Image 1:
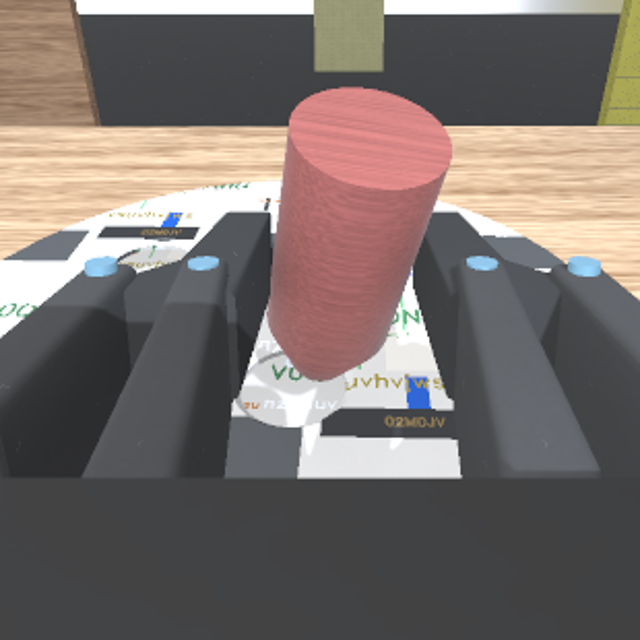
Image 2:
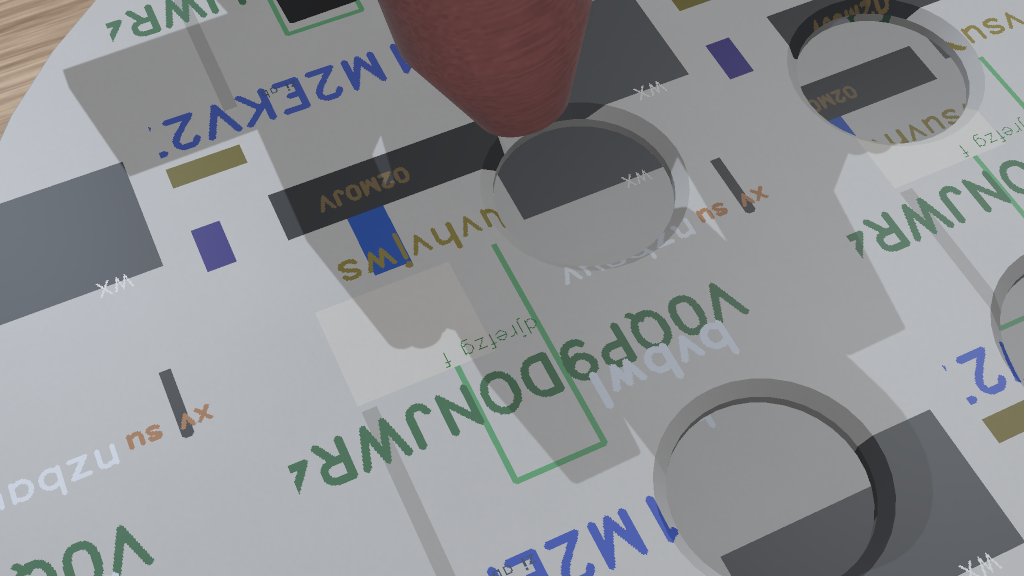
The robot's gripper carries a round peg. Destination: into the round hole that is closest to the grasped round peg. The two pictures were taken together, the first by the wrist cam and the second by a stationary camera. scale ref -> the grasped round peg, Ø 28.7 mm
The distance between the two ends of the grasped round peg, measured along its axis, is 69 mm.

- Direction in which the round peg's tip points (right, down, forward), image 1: [-0.16, 0.72, 0.68]
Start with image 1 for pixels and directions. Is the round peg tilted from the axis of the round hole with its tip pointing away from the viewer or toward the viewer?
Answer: Away
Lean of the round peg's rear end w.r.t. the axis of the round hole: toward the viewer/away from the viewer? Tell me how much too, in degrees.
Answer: 16° toward
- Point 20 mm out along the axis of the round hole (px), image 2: (592, 99)
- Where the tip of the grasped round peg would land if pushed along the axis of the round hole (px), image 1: (320, 400)
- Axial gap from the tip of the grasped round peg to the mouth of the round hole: 15.3 mm
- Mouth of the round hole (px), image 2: (584, 182)
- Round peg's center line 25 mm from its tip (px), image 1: (333, 293)
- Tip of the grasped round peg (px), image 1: (319, 355)
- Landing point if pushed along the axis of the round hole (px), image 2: (520, 167)
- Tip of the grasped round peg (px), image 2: (522, 104)
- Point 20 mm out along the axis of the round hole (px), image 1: (290, 322)
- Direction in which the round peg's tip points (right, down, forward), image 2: [0.25, 0.64, 0.72]
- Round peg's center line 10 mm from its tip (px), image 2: (505, 52)
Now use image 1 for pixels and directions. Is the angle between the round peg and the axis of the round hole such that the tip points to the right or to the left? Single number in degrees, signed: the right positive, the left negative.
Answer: -8
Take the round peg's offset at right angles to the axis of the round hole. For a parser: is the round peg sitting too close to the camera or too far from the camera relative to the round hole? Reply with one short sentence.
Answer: It is too close to the camera.
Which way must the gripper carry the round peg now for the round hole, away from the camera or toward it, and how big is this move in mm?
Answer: Away from the camera, 7.9 mm.
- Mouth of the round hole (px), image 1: (293, 380)
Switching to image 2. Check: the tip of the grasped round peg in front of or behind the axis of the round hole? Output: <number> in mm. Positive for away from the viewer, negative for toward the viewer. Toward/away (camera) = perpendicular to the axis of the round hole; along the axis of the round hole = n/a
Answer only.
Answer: 2.4
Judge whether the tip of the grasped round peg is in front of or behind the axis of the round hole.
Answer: Behind
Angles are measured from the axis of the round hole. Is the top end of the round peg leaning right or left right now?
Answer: Left
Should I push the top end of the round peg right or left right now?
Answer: Right
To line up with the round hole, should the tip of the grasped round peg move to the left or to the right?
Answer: Right
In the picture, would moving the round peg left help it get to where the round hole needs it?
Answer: No
